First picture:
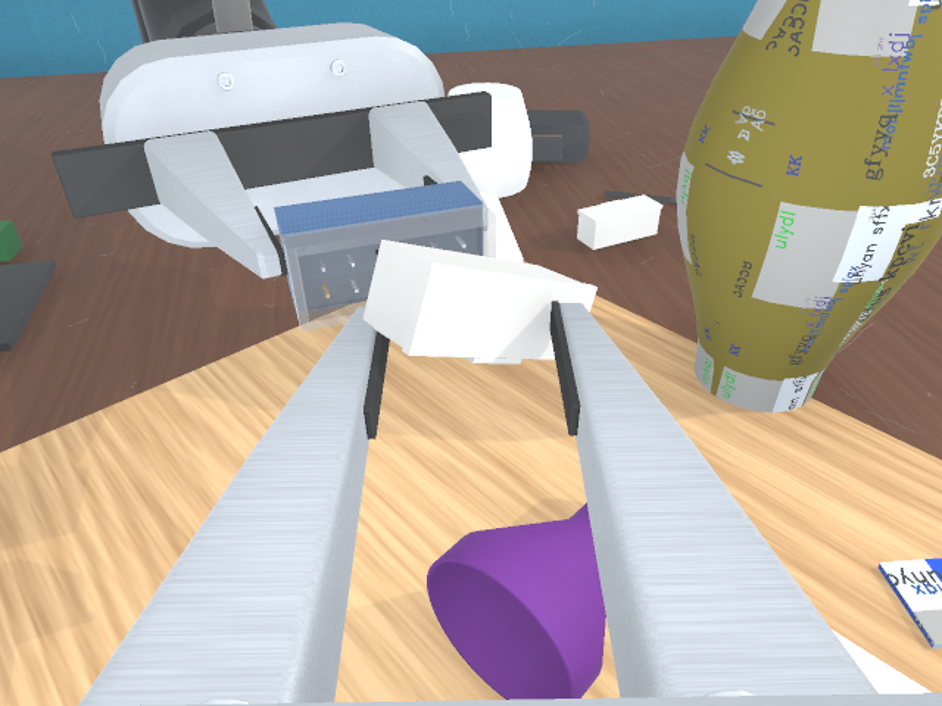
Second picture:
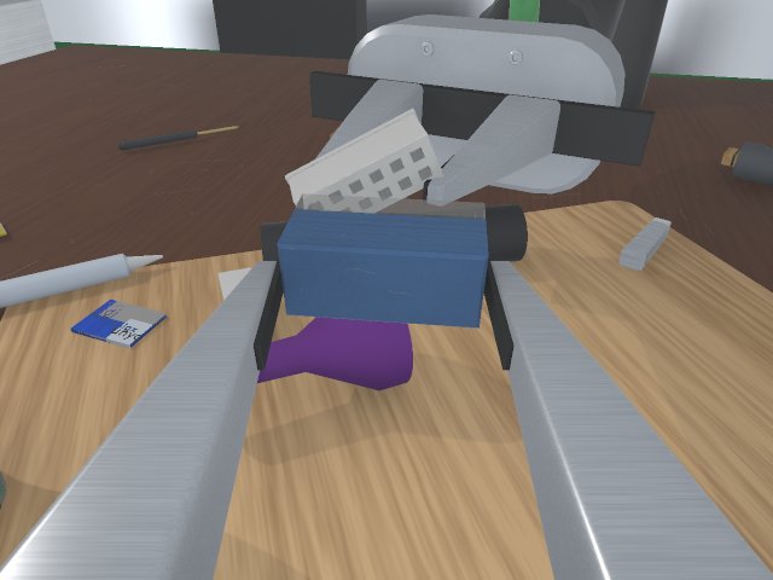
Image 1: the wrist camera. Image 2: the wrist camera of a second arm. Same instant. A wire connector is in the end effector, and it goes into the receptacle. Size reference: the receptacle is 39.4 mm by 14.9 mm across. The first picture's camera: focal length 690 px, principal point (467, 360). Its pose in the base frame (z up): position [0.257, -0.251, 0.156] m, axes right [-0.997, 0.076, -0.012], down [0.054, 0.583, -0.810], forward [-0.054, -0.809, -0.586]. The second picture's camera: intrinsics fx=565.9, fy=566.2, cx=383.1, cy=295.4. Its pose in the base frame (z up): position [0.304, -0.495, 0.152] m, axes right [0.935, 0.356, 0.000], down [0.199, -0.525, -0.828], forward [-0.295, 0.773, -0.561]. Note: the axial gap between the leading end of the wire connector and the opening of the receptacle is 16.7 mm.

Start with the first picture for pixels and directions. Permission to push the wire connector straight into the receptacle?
Not yet. Tilt the wire connector's tail end 19° to the left and 4° toward the bottom of the picture, pivoting on its leading end. Twist it 24° anticlockwise, as seen from its tail end. Shift the wire connector 7.2 mm to the left and 3.2 mm toward the bottom of the picture. Then push it straight in.
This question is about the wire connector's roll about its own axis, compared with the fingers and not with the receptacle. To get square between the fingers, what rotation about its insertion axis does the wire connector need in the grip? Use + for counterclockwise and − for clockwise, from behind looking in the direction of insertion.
21°
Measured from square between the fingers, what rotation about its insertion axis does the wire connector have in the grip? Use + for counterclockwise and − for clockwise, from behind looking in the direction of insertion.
-21°
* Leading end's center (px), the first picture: (456, 290)
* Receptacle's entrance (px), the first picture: (398, 273)
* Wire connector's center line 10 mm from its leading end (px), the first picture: (490, 307)
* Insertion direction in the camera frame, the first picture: [-0.32, -0.52, 0.79]
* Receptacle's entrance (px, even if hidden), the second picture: (391, 232)
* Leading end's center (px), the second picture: (370, 190)
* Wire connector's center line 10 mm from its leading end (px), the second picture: (363, 173)
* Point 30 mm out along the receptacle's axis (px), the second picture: (402, 181)
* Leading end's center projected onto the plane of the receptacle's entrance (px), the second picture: (362, 220)
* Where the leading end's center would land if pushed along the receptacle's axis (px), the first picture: (431, 254)
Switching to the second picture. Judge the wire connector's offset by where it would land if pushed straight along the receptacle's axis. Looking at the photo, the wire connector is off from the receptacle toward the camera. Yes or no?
Yes
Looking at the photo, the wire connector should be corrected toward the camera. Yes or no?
No
